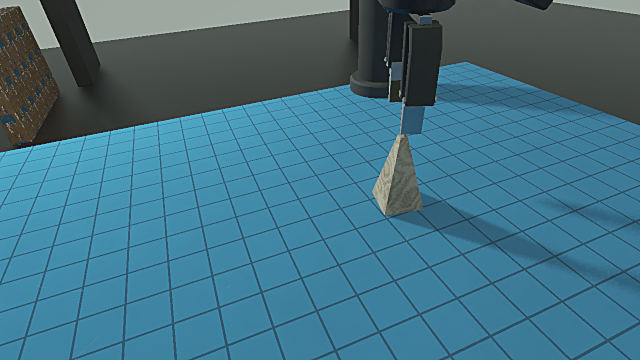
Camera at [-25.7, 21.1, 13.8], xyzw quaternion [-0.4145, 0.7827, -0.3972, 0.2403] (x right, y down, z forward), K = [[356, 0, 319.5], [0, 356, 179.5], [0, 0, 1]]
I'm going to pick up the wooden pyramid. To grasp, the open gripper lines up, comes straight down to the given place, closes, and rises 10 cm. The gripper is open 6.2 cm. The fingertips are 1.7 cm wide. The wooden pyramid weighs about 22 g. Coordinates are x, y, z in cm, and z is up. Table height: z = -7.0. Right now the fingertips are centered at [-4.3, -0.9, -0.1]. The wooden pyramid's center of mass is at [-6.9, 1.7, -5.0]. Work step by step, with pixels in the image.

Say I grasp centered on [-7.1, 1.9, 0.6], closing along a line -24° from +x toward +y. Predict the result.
Open fingertips: [391, 112] and [418, 146]
Their height above the table: 7.6 cm
Way in: clear.
Between the pads: nothing. They close 0.8 cm short of it.
Answer: The fingers miss it, and close on air.
